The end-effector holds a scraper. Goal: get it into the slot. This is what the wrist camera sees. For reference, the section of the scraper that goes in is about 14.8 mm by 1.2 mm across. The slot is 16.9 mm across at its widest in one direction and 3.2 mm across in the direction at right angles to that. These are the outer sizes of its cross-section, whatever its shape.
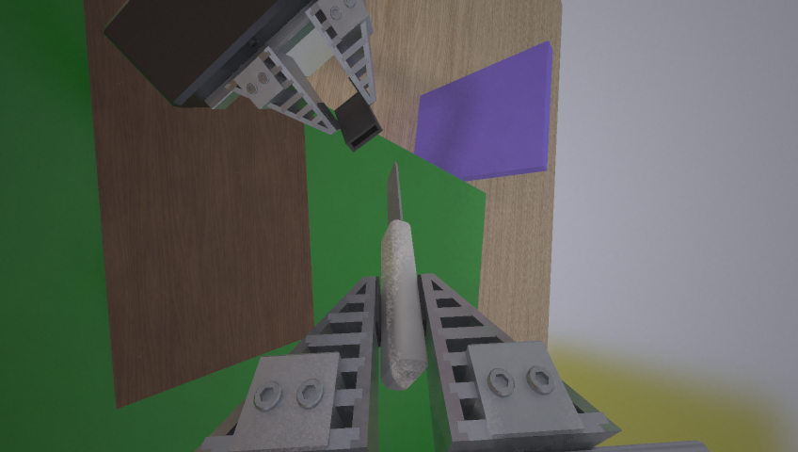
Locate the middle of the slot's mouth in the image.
(364, 137)
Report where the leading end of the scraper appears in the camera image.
(391, 169)
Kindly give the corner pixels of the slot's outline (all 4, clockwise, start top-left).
(350, 144), (375, 126), (378, 130), (354, 148)
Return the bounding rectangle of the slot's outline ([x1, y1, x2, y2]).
[350, 126, 378, 148]
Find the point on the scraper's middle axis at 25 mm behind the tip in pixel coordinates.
(393, 191)
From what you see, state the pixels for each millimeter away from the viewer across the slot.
1.6
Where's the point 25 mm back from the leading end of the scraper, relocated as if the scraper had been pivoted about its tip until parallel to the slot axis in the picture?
(404, 196)
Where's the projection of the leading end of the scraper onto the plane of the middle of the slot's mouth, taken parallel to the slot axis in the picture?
(389, 165)
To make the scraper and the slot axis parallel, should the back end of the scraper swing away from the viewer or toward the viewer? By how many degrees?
16° away
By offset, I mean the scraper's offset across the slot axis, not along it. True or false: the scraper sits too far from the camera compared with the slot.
True
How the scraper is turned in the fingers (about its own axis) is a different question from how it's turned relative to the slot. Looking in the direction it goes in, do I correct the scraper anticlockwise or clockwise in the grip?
anticlockwise
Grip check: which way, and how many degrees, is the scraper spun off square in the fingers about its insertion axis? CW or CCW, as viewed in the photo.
CW 23°
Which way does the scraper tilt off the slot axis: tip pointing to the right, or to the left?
right
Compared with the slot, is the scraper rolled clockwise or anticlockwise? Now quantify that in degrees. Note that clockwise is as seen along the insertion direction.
36° anticlockwise
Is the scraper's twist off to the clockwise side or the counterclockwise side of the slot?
counterclockwise
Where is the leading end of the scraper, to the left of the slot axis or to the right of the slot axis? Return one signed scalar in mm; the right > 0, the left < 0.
+6.4
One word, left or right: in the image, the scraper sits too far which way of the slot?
right
